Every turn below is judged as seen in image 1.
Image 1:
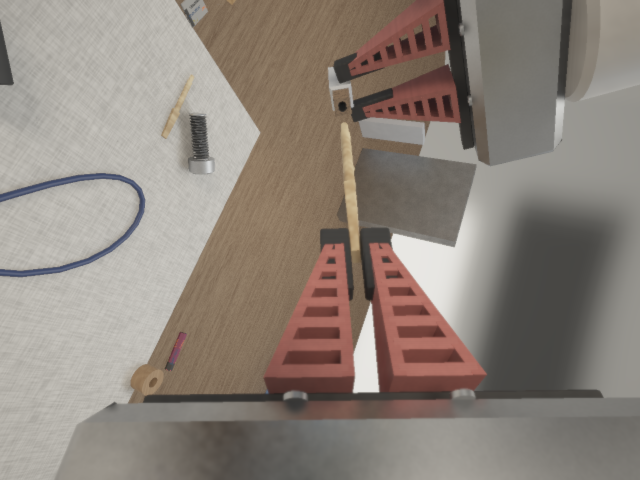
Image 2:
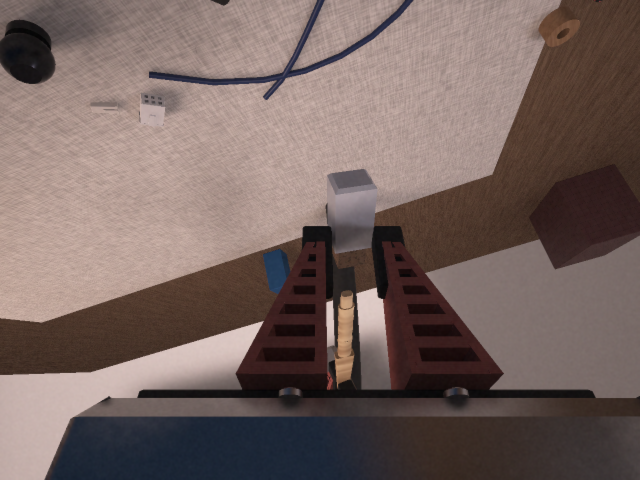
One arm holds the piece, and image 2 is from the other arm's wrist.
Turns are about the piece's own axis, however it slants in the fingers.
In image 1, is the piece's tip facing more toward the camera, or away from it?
Away
